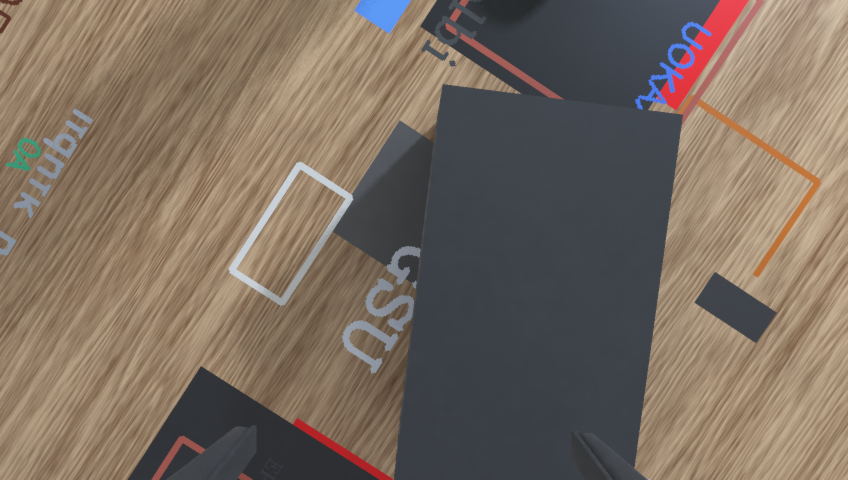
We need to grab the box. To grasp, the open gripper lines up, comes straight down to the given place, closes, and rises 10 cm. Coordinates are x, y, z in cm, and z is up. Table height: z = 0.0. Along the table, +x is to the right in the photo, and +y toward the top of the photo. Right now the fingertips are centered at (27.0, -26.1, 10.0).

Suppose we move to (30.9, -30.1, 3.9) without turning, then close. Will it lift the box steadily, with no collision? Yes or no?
No
